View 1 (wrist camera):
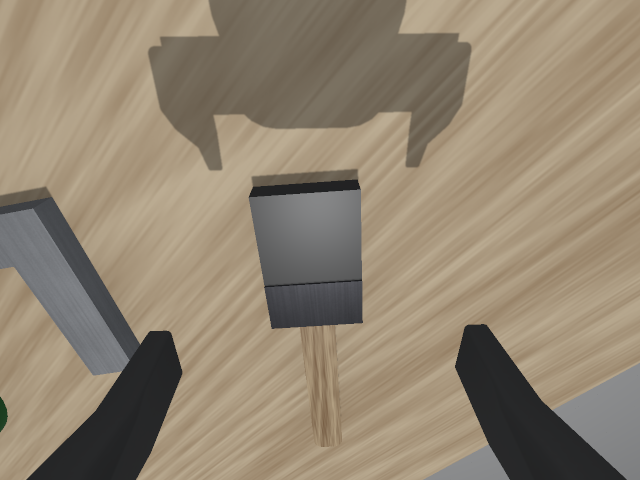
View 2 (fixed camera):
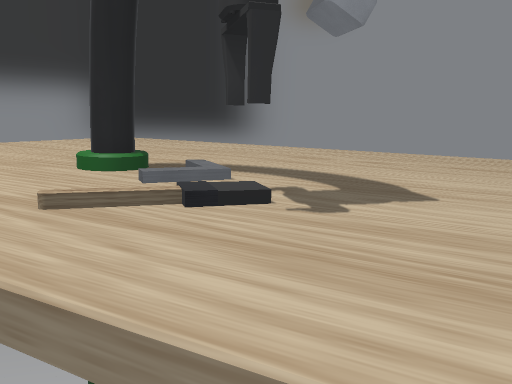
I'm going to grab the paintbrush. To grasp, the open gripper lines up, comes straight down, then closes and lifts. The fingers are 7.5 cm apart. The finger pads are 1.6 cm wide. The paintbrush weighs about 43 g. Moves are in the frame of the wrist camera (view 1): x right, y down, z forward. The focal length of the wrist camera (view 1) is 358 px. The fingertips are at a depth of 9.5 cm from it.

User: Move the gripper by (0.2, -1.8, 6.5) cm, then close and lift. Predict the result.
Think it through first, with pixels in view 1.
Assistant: Open fingertips: (238, 267) and (406, 263)
Their height above the table: 1.4 cm
Way in: clear.
Between the pads: nothing. They close 0.2 cm short of it.
Answer: The fingers miss it, and close on air.
